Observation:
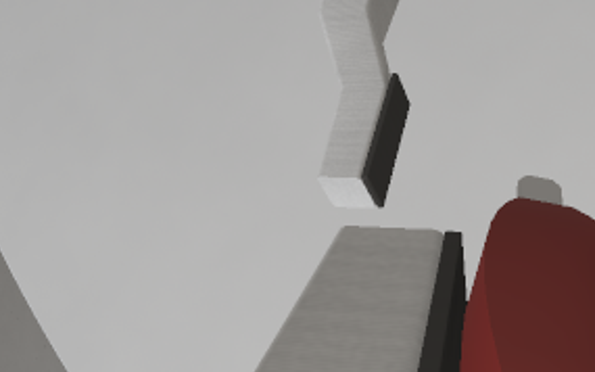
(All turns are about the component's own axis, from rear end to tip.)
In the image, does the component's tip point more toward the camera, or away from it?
Away

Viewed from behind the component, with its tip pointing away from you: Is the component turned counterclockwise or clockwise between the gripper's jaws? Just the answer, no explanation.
Clockwise
